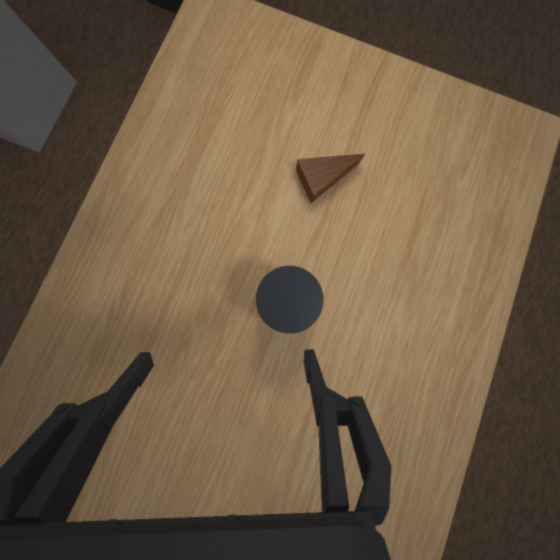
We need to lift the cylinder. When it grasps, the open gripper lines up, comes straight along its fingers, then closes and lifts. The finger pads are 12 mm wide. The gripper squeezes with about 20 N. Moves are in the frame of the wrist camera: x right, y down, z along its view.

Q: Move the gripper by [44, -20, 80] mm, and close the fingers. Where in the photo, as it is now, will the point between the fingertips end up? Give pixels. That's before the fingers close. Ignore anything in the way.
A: [290, 310]

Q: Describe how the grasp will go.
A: It's held firmly, and lifts cleanly.
